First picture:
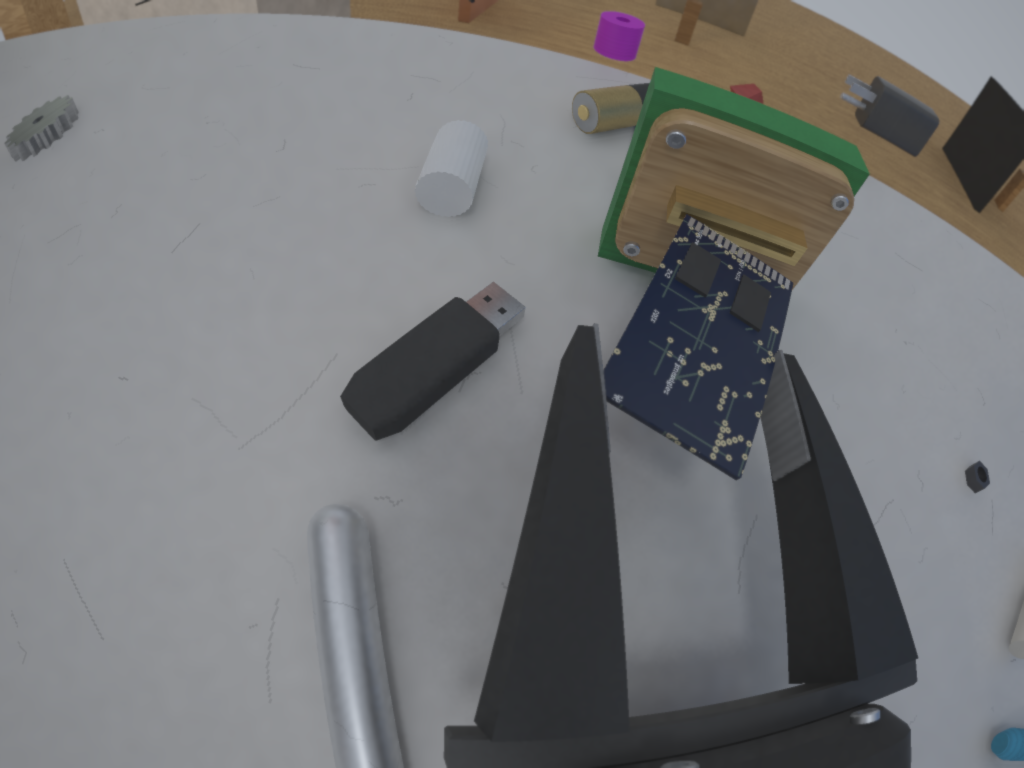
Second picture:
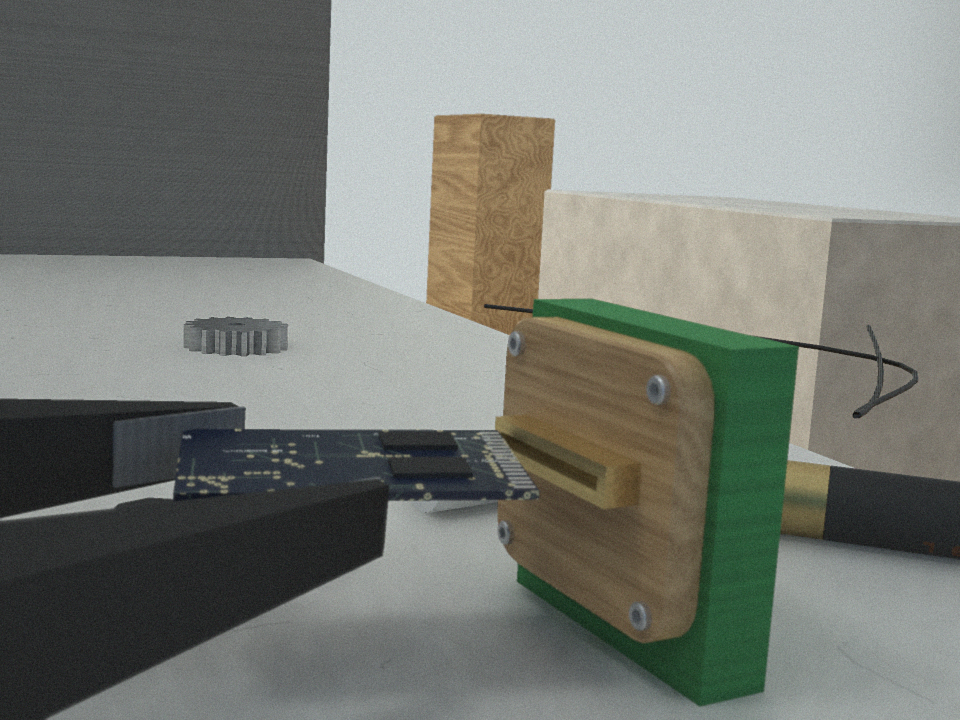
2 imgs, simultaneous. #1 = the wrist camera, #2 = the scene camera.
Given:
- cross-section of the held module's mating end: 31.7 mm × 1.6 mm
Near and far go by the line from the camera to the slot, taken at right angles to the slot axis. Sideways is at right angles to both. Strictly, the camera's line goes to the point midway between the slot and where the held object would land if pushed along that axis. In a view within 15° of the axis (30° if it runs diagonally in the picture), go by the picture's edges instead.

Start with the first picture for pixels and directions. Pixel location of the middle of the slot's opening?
(739, 234)
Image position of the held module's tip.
(740, 249)
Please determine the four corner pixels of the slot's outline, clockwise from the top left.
(681, 211), (795, 251), (791, 257), (678, 218)
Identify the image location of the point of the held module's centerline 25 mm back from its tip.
(716, 315)
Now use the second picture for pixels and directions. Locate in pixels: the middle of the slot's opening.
(545, 459)
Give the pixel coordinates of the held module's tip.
(517, 462)
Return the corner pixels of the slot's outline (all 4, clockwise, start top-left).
(500, 431), (597, 476), (596, 491), (500, 444)
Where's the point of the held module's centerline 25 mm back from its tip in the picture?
(375, 462)
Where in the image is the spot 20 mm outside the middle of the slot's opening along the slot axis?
(444, 468)
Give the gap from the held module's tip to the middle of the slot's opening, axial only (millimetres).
5.7 mm
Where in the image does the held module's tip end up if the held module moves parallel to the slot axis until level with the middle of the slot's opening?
(545, 459)
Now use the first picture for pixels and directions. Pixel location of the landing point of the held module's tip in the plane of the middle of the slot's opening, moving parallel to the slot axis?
(738, 234)
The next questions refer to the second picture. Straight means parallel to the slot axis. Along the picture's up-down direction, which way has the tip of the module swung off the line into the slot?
Downward
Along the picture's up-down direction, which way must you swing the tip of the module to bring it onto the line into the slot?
Upward
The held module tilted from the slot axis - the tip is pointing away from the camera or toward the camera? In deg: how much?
toward, 16°
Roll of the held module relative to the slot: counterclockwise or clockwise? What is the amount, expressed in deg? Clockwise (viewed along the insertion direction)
clockwise, 4°
